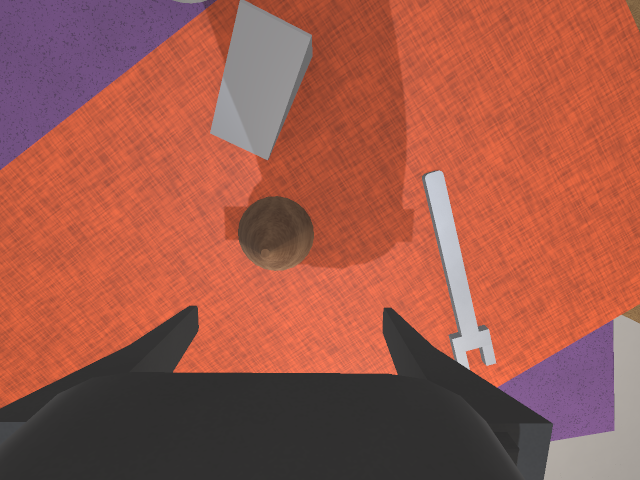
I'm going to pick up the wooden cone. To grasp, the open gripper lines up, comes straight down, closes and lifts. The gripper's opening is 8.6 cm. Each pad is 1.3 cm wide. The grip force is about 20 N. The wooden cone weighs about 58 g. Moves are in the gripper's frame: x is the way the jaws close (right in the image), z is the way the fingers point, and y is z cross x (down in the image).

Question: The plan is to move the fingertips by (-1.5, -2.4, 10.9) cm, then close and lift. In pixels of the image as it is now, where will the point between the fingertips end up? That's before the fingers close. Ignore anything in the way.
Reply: (280, 227)

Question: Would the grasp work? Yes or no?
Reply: No
